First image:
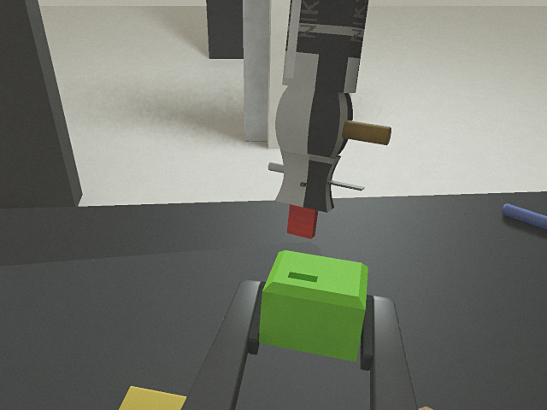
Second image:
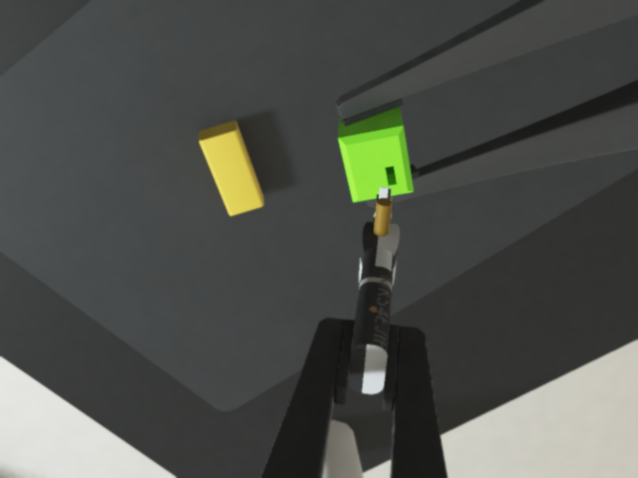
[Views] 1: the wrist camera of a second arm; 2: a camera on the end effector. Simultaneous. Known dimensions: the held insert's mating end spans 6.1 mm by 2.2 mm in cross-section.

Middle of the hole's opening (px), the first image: (302, 277)
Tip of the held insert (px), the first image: (300, 234)
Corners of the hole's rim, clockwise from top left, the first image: (289, 271), (318, 276), (316, 282), (287, 277)
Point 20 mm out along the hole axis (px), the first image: (312, 196)
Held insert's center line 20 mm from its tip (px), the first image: (311, 148)
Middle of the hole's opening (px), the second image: (390, 176)
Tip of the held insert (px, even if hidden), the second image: (384, 199)
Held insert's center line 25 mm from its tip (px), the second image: (379, 252)
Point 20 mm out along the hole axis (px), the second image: (395, 212)
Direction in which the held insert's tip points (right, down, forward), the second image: [0.14, -0.61, 0.78]
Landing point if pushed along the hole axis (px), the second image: (383, 182)
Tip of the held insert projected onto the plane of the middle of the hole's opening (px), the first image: (296, 269)

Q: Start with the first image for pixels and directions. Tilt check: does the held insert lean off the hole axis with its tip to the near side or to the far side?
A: Near side

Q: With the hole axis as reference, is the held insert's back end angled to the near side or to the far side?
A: Far side

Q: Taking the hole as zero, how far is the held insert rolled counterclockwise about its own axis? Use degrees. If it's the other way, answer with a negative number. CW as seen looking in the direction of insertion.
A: -14.1

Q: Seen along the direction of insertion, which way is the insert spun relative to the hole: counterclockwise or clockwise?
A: It's spun clockwise.

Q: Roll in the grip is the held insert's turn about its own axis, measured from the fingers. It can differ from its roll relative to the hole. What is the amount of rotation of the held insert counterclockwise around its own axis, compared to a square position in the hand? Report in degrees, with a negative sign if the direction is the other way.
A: 0.0

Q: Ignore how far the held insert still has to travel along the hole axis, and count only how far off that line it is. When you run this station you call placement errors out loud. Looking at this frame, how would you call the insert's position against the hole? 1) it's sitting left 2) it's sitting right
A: 1

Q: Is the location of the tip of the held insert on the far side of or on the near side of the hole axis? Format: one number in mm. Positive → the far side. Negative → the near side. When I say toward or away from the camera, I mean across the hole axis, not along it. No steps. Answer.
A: 2.9

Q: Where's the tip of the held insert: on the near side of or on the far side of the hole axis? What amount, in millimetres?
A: 2.9 mm to the far side

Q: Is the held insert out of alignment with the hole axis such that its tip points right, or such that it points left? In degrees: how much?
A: 0.5° left

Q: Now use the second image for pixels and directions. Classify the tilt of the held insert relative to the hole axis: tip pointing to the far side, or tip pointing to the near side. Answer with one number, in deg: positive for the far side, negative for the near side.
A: -0.5

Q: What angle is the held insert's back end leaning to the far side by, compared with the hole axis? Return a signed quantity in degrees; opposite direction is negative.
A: 0.5

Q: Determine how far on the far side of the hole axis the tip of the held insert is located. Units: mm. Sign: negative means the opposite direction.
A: 2.0
